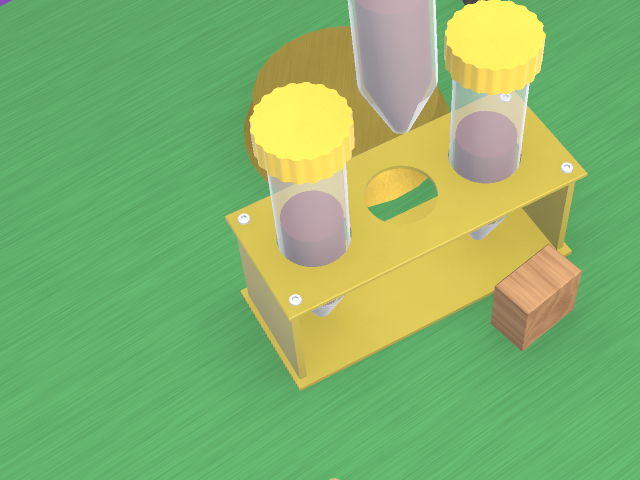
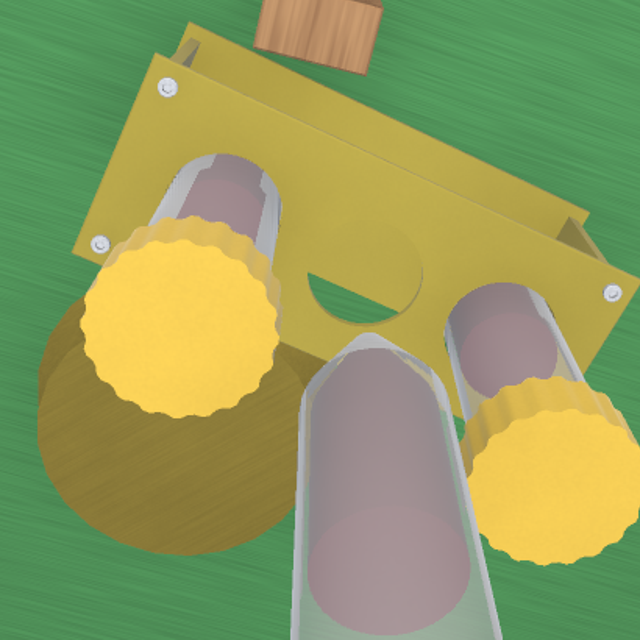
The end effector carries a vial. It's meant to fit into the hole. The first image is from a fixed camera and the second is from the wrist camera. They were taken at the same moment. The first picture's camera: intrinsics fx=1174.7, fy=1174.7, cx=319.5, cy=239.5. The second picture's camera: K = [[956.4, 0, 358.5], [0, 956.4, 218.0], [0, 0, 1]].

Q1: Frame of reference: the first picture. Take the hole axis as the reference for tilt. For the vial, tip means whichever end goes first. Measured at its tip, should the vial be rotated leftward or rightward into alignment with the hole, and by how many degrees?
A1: Leftward, 3°
